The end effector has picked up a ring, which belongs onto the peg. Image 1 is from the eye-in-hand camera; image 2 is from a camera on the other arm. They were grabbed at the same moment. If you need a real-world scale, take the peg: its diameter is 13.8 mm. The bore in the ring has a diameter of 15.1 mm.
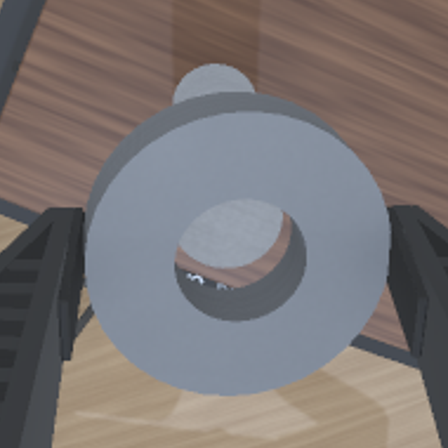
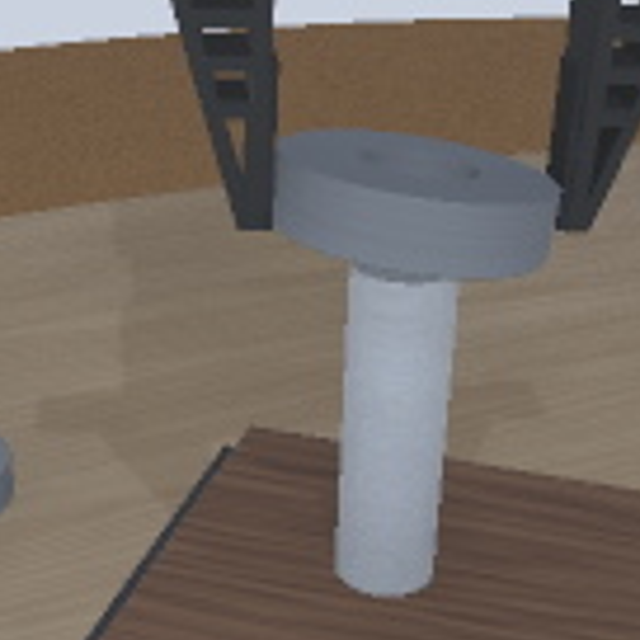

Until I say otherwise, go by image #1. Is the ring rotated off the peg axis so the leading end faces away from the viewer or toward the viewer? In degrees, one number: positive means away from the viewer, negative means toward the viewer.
+2
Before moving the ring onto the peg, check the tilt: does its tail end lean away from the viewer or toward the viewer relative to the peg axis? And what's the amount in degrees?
toward, 2°
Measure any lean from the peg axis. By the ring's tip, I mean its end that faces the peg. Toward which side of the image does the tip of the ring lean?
Left
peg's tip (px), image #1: (226, 218)
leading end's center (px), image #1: (229, 232)
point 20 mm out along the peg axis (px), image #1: (234, 294)
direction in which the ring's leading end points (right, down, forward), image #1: [-0.10, -0.23, 0.97]
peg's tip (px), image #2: (405, 263)
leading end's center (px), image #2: (408, 232)
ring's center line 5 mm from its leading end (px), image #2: (415, 194)
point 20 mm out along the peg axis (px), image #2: (416, 109)
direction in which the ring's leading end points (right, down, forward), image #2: [-0.16, 0.88, 0.44]
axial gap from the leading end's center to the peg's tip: 4.1 mm
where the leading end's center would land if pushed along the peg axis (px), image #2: (406, 263)
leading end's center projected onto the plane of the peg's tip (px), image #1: (228, 218)
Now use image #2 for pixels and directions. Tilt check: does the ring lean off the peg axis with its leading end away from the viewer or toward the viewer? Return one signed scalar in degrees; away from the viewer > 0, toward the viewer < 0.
-4
